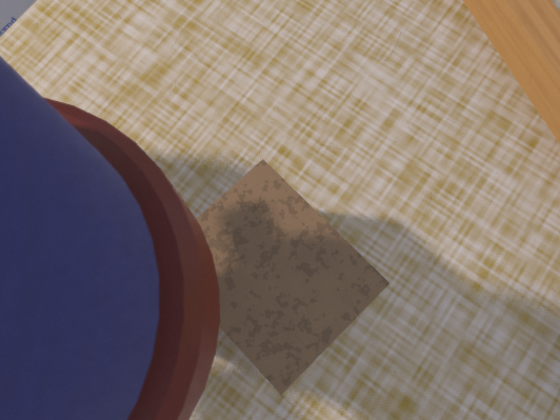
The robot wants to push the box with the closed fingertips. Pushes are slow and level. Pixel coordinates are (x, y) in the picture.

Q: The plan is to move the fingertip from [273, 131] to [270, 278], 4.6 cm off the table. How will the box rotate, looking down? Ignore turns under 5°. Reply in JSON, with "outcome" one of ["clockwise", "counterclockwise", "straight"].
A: {"outcome": "counterclockwise"}
